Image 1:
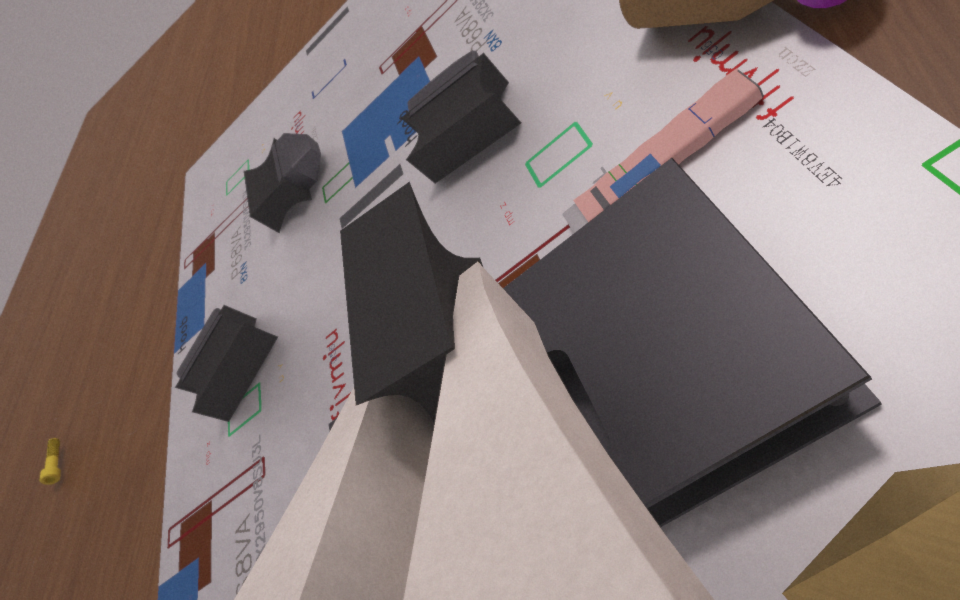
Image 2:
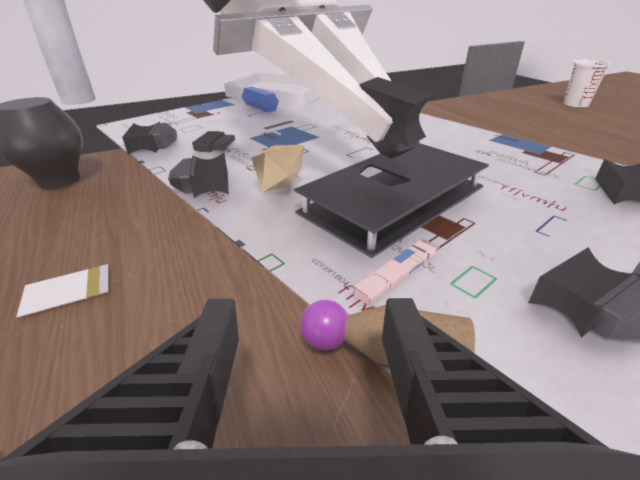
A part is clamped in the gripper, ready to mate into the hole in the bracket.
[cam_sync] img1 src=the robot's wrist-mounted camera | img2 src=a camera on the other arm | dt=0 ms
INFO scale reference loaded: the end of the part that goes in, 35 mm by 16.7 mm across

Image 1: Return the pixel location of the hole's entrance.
(554, 415)
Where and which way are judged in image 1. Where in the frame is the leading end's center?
(510, 384)
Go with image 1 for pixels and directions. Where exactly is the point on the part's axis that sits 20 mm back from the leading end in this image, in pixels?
(458, 340)
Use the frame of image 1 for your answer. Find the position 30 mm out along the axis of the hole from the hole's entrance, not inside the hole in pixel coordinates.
(476, 377)
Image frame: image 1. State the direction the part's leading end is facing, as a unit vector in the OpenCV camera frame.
[0.52, 0.52, 0.68]
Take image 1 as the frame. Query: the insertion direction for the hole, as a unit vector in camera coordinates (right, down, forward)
[0.59, 0.39, 0.71]
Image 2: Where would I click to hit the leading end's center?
(388, 153)
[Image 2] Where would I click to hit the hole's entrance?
(382, 175)
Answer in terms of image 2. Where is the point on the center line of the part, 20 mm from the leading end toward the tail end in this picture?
(391, 125)
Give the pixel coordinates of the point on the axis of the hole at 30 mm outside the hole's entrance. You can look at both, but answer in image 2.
(386, 132)
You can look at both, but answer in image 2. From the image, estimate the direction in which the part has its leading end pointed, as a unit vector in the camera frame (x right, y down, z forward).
[0.04, 0.72, 0.69]
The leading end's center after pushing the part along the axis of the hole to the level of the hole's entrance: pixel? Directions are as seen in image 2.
(385, 176)
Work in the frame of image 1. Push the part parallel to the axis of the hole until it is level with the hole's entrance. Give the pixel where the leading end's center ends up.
(549, 404)
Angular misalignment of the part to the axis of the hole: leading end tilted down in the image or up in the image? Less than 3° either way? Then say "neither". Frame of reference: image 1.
Down
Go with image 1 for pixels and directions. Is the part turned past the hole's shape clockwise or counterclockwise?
clockwise
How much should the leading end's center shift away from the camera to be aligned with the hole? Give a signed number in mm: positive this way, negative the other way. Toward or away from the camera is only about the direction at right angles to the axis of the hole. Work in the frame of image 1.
-3
